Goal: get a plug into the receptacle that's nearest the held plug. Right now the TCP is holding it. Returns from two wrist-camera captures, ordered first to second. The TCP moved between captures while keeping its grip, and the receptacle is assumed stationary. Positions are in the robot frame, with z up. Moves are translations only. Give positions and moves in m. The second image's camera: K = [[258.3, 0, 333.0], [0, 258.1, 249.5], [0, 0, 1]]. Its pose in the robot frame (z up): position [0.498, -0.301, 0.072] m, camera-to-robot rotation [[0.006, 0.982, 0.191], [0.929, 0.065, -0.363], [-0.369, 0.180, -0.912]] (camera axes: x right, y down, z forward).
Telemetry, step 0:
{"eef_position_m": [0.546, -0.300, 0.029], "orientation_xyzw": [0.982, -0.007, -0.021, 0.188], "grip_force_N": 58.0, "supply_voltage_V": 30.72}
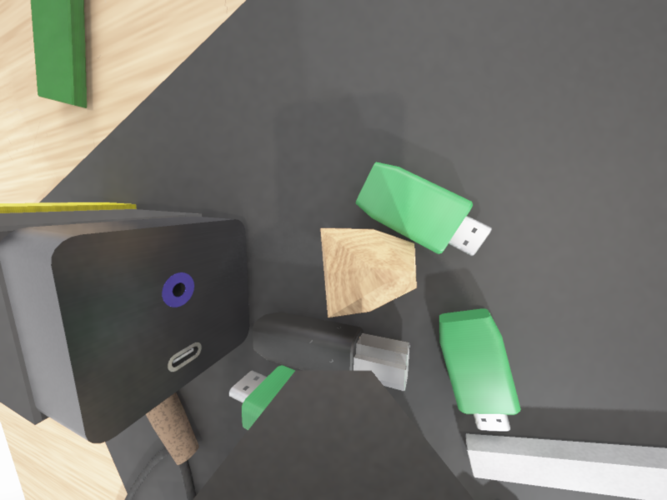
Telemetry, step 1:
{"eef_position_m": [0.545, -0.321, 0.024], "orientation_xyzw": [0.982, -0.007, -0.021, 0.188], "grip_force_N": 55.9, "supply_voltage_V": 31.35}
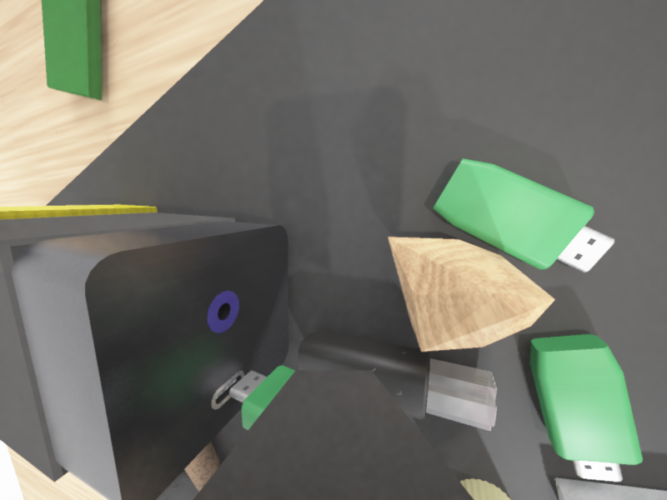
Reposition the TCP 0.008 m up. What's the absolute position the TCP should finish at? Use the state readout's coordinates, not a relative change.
[0.545, -0.321, 0.032]
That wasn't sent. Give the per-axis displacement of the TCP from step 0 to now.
[-0.001, -0.021, -0.005]
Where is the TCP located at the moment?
[0.545, -0.321, 0.024]
